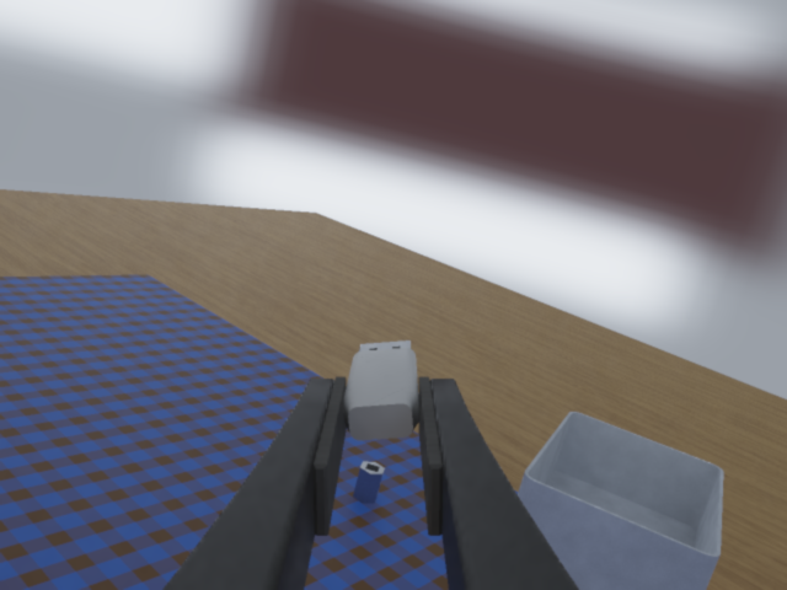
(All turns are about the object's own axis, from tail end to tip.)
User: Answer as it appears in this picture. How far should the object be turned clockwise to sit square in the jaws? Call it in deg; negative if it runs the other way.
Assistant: 5
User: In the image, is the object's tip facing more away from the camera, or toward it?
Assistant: away
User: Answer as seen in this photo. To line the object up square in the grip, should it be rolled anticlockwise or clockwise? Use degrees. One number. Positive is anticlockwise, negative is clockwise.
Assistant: -5
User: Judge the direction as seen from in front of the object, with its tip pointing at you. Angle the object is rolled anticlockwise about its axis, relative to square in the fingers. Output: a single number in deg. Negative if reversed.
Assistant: -5
